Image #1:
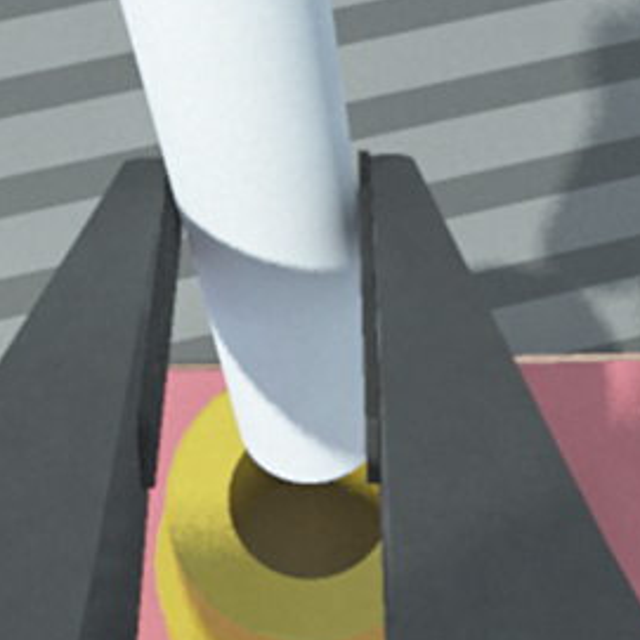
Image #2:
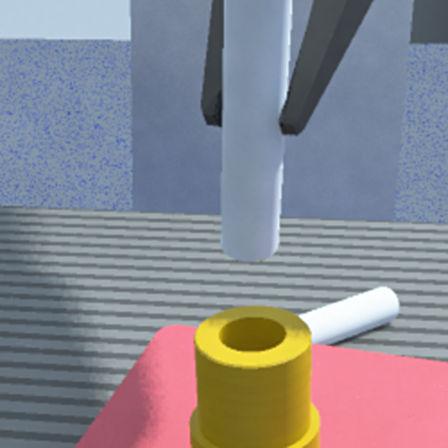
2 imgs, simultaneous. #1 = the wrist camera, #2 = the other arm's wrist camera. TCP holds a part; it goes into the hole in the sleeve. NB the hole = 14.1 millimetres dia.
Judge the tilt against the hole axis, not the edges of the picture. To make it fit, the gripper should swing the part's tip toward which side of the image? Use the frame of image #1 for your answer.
Left

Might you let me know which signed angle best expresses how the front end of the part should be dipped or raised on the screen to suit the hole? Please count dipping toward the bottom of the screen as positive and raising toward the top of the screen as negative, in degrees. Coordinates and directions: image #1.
-9°

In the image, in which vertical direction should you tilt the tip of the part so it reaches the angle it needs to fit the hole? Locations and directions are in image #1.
Up

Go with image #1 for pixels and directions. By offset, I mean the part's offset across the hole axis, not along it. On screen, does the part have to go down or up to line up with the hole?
Down
